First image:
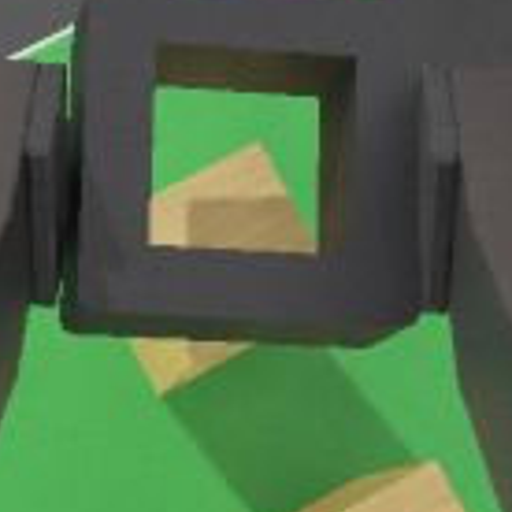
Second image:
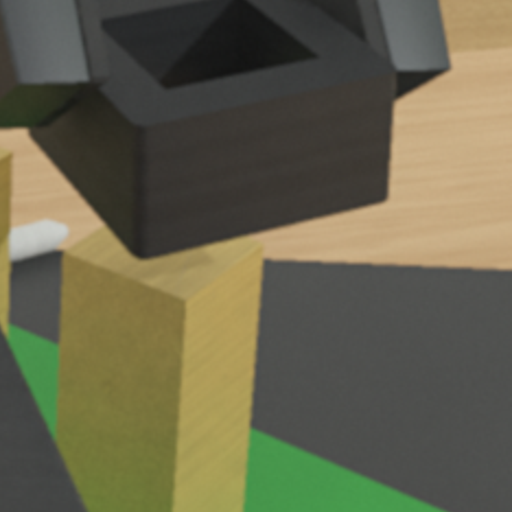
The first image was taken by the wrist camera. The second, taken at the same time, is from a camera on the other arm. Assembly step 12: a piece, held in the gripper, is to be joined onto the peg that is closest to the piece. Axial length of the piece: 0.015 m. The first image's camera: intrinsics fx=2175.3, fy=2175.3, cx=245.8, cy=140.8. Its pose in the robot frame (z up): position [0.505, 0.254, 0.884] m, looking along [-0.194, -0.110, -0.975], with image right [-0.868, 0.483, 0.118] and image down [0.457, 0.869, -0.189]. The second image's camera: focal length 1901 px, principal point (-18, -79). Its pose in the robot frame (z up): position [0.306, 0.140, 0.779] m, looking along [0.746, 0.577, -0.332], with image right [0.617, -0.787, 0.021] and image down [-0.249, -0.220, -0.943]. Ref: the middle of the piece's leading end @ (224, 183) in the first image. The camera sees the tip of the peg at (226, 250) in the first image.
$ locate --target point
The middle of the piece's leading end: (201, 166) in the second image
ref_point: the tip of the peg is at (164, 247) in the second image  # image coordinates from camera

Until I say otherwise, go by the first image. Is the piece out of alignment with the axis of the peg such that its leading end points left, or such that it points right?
left
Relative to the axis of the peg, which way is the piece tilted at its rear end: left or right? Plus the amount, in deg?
right, 4°
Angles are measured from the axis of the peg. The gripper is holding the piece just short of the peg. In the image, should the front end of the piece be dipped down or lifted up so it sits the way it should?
up
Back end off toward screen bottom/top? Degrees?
Toward screen top, 2°
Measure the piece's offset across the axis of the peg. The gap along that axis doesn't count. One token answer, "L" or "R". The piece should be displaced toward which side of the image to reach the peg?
R
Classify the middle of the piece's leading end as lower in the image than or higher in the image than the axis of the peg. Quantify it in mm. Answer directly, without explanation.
higher, 5 mm
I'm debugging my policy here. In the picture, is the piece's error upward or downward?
Upward
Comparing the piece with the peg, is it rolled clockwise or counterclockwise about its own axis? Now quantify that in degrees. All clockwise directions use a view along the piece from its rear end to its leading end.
clockwise, 31°
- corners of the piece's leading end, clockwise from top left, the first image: (72, 18), (381, 41), (377, 350), (58, 334)
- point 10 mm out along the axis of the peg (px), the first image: (237, 235)
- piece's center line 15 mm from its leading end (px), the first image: (254, 149)
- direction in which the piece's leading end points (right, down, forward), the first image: [-0.18, 0.21, 0.96]
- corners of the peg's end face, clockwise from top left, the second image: (63, 251), (143, 199), (263, 243), (186, 300)
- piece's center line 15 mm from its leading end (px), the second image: (204, 42)
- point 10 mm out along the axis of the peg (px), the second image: (168, 167)
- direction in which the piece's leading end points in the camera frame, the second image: [0.03, 0.92, 0.38]
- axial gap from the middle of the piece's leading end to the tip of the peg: 12 mm
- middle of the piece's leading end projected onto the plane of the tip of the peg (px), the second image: (195, 264)
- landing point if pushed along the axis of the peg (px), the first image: (211, 204)
